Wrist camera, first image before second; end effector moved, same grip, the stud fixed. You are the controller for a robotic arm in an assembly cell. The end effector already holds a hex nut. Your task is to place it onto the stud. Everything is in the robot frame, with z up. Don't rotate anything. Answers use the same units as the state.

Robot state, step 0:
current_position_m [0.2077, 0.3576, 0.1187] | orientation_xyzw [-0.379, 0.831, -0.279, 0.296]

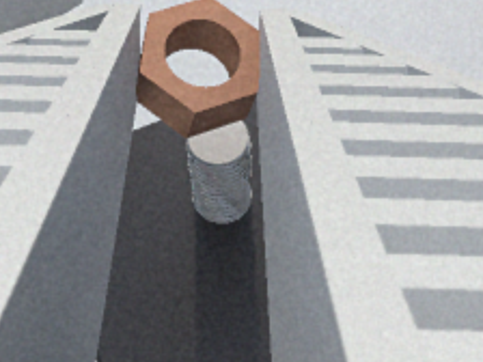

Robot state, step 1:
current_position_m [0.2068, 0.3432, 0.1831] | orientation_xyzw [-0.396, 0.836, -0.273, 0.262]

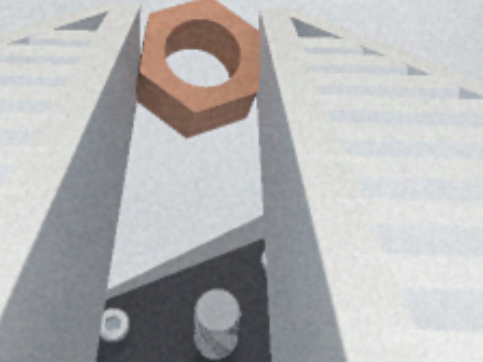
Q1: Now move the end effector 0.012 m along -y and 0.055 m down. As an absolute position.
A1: [0.2068, 0.3312, 0.1281]

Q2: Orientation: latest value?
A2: [-0.396, 0.836, -0.273, 0.262]
